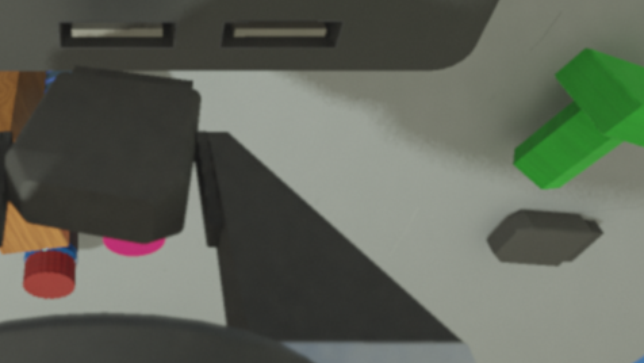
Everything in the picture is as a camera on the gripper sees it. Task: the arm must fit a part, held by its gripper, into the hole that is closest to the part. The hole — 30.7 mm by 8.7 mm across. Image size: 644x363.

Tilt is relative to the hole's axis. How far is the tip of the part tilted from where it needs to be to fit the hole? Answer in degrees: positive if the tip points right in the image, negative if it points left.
+11.7°
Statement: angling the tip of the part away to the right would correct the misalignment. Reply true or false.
false
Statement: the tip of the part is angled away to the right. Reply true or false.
true
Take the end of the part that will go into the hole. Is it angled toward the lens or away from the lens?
Away from the lens
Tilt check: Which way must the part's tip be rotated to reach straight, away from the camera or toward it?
The tip must be rotated 17.5° toward the camera.
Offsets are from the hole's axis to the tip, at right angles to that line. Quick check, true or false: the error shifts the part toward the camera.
False
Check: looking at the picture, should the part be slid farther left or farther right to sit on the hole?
Farther left
